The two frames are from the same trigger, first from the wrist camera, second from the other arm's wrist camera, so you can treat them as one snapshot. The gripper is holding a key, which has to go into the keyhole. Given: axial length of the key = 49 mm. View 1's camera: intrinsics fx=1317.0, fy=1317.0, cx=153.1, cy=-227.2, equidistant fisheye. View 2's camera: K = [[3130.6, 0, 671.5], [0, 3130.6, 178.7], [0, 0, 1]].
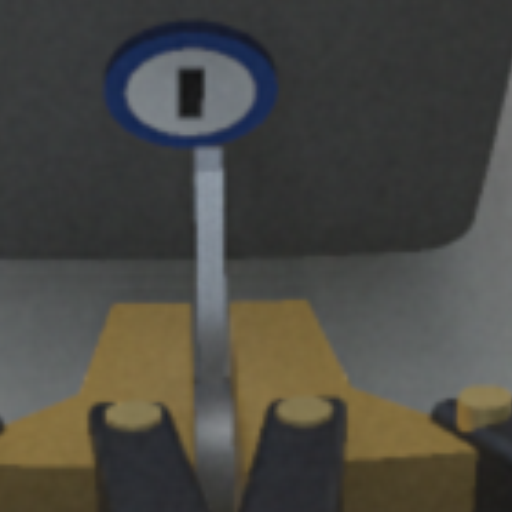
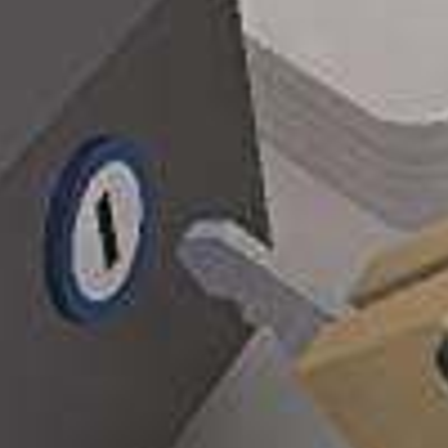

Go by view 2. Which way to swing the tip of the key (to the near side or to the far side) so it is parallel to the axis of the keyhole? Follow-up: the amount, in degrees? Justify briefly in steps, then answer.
If it were straight, the key would be seen about 65° from end-on
It's seen about 87° from end-on
Its tail end leans 87 - 65 = 22° to the far side, so its tip points to the near side
=> far side, 22 degrees

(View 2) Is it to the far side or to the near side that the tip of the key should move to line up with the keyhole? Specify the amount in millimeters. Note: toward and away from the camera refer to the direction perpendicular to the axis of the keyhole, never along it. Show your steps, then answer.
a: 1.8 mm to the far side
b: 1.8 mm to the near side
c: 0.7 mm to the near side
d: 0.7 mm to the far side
View 2: tip at [185, 237], keyhole at [107, 231]
View 1: tip at [208, 149], keyhole at [190, 93]
Let g be the gap along the axis, d the offset away from view 2's camera, and s the offset downward in view 2
s ≈ -0.7 mm
In view 2 it looks 7.9 mm out along the axis: 0.9 g + 0.45 d = 7.9
In view 1 it looks 1.8 mm across the axis (right is positive): 0.77 d - 0.64 s = 1.8
Solving: g = 7.9 mm, d = 1.8 mm
=> b

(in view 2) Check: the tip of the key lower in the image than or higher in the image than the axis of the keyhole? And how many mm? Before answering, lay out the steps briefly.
Tip at [185, 237], keyhole at [107, 231]
Gap along the axis ≈ 8.0 mm
Pushed straight in, it lands at [115, 225]
Its miss has a component of 7.2 px toward the top of the picture
Scale that way ≈ 9.67 px/mm
Offset = 7.2 / 9.67 = 0.7 mm
=> higher, 0.7 mm

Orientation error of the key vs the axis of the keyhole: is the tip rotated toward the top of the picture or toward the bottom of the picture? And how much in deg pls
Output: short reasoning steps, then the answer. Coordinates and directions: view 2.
Tip at [185, 237]
10 mm back along its center line: [265, 292]
If it were straight, that would be at [273, 252]
The difference has a component of 41.5 px toward the bottom of the picture
At about 9.75 px/mm, that's 41.5 / 9.75 = 4.3 mm
Its tail end leans asin(4.3 / 10) = 25° that way, so its tip points toward the top of the picture
=> up, 25 degrees
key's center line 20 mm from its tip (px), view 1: [210, 330]
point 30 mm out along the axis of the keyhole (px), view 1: [195, 315]
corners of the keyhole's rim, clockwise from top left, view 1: [177, 67], [204, 67], [203, 118], [177, 118]
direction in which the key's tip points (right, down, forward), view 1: [-0.01, -0.92, 0.39]
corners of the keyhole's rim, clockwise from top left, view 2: [107, 188], [119, 257], [106, 273], [94, 204]
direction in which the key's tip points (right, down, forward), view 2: [-0.82, -0.57, -0.07]
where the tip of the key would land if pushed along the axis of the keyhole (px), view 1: [206, 95]

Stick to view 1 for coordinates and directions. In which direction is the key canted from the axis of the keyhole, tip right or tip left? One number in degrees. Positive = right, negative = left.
1

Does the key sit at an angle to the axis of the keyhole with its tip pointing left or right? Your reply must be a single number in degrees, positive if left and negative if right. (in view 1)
-1

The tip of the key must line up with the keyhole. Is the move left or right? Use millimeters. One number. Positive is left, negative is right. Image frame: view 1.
1.8
